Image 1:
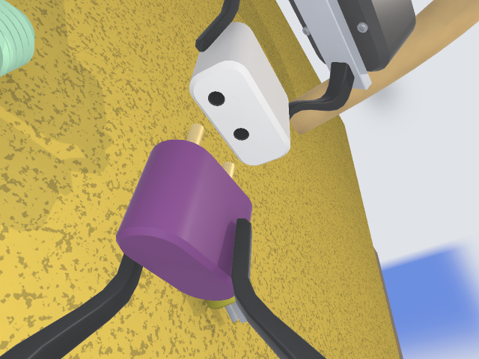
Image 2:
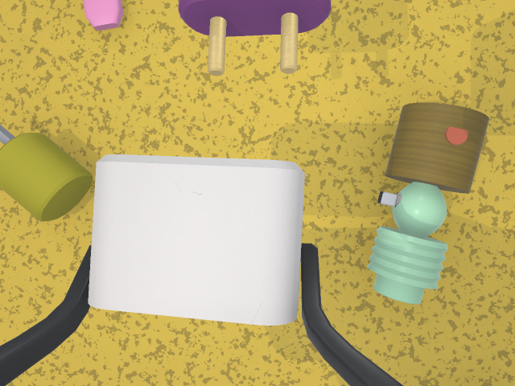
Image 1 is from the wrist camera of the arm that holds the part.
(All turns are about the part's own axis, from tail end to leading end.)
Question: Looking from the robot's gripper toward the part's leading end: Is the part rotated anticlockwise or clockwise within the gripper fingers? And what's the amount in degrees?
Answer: anticlockwise, 26 deg
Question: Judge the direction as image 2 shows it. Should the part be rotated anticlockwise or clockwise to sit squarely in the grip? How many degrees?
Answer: anticlockwise, 26 deg
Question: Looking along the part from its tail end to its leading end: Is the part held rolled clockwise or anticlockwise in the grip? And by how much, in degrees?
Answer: anticlockwise, 26 deg
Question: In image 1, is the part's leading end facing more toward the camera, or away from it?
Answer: away
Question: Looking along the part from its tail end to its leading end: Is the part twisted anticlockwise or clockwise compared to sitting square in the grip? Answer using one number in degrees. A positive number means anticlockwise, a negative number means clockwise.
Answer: 26
